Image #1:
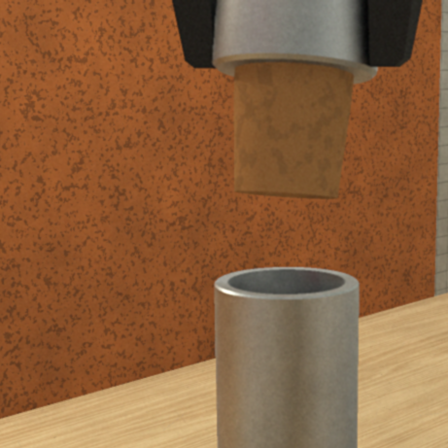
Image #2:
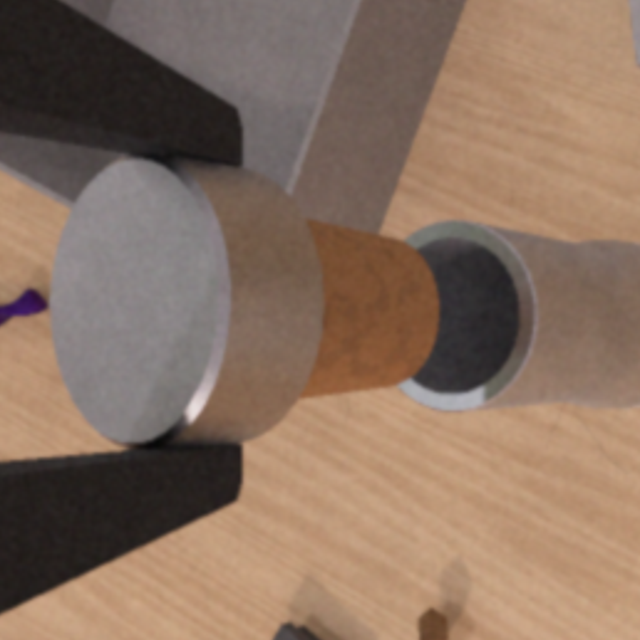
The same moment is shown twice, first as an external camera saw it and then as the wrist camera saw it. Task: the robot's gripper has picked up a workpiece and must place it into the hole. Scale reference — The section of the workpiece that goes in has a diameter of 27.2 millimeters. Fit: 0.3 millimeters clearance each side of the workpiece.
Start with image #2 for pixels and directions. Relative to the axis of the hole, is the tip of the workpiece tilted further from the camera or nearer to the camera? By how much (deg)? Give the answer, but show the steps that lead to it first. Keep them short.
If it were straight, the workpiece would be seen about 35° from end-on
It's seen about 46° from end-on
Its tail end leans 46 - 35 = 11° further from the camera, so its tip points nearer to the camera
=> 11° nearer
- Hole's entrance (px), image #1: (286, 281)
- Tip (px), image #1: (285, 195)
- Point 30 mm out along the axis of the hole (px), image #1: (285, 153)
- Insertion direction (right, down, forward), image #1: [0.01, 0.98, 0.19]
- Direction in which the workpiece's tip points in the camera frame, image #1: [-0.07, 1.00, 0.02]
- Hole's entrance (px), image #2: (450, 316)
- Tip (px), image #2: (383, 312)
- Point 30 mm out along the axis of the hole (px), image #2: (346, 310)
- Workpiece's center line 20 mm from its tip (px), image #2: (282, 308)
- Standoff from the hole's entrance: 20.5 mm
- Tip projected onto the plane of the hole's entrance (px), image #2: (450, 316)
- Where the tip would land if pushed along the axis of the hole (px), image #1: (286, 281)
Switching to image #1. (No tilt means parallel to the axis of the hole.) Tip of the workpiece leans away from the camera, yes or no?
No
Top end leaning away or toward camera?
away
